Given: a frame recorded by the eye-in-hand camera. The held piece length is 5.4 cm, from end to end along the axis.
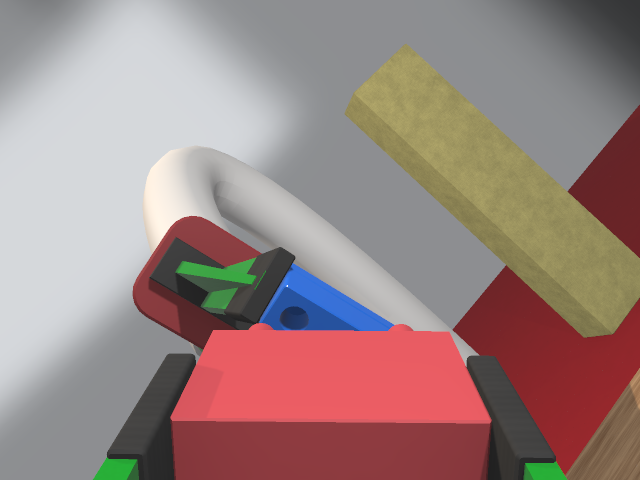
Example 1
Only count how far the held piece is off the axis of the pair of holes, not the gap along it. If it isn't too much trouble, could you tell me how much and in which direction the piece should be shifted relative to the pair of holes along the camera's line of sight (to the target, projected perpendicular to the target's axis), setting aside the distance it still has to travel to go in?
10 mm away from the camera

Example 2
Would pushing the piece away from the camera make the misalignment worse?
No

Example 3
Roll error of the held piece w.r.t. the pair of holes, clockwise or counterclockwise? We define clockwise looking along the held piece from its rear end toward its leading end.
Counterclockwise

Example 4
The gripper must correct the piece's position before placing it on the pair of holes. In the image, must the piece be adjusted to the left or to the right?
To the right

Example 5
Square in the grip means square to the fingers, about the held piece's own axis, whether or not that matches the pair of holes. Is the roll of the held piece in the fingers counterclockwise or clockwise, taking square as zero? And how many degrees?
0°
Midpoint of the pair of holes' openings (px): (348, 352)
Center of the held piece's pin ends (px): (330, 336)
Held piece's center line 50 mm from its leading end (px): (330, 444)
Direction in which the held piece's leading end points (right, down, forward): [0.01, -0.24, 0.97]

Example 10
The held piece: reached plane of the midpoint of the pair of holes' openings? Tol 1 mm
No
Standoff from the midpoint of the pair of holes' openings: 11 mm
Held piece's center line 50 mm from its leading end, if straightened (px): (330, 444)
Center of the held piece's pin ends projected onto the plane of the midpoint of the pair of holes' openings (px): (330, 320)
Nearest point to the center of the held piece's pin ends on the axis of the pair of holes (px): (349, 370)
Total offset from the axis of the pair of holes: 11 mm
